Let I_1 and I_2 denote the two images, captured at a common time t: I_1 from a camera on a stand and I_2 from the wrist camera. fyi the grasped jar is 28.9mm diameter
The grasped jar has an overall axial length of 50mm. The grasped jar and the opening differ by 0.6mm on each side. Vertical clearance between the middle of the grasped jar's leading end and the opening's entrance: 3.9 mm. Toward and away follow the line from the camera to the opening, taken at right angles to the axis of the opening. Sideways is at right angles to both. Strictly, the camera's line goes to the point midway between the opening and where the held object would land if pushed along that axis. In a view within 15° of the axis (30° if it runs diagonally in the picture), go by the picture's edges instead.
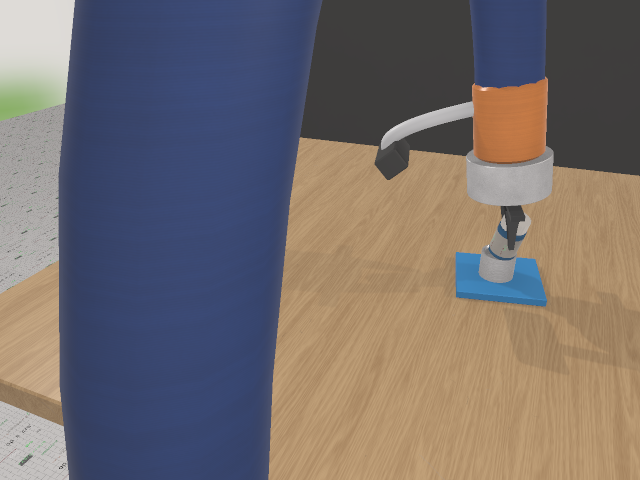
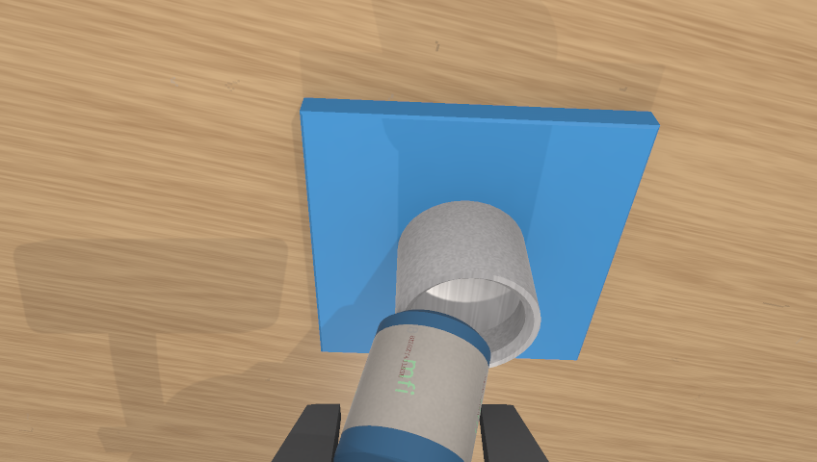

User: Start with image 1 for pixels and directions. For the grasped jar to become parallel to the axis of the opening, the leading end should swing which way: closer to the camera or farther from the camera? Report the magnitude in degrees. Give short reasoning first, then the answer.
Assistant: If it were straight, the grasped jar would be seen about 63° from end-on
It's seen about 52° from end-on
Its tail end leans 63 - 52 = 11° closer to the camera, so its leading end points farther from the camera
Answer: closer, 11 degrees

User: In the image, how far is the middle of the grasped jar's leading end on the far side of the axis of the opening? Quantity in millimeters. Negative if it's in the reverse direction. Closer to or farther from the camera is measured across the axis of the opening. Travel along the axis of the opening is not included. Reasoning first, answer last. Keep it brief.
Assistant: Image 1: leading end at [500, 252], opening at [499, 251]
Image 2: leading end at [435, 338], opening at [467, 325]
Let g be the gap along the axis, d the offset away from image 1's camera, and s the offset to the right in image 1
s ≈ 1.9 mm
In image 1 it looks -0.3 mm out along the axis: 0.89 g + 0.46 d = -0.3
In image 2 it looks -8.4 mm across the axis (right is positive): 0.95 d - 0.3 s = -8.4
Solving: g = 3.9 mm, d = -8.2 mm
Answer: -8.2

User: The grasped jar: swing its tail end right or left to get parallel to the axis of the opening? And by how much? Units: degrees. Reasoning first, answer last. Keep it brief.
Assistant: Leading end at [500, 252]
10 mm back along its center line: [504, 245]
If it were straight, that would be at [502, 244]
The difference has a component of 2.1 px right
At about 0.98 px/mm, that's 2.1 / 0.98 = 2.1 mm
Its tail end leans asin(2.1 / 10) = 12° that way, so its leading end points left
Answer: left, 12 degrees

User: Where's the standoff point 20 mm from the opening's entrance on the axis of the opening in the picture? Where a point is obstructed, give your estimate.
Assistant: [501, 235]

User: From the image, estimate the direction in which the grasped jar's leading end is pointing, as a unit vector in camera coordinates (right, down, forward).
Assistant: [-0.12, 0.72, 0.68]

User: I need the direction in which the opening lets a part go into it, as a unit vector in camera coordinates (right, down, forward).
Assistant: [0.02, 0.89, 0.46]

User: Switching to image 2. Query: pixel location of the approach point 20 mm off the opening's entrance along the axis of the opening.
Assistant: [473, 391]

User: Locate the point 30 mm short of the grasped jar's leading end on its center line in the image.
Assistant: [404, 454]

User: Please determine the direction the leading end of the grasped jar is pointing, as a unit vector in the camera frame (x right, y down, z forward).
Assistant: [0.25, -0.74, 0.62]

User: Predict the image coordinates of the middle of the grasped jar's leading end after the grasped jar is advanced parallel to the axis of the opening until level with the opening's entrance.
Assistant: [434, 326]

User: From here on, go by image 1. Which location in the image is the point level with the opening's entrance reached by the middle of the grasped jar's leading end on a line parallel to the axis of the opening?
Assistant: [500, 255]

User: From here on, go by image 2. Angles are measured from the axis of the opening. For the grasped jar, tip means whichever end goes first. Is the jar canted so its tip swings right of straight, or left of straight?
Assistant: Right

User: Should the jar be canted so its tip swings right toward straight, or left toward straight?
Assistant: Left
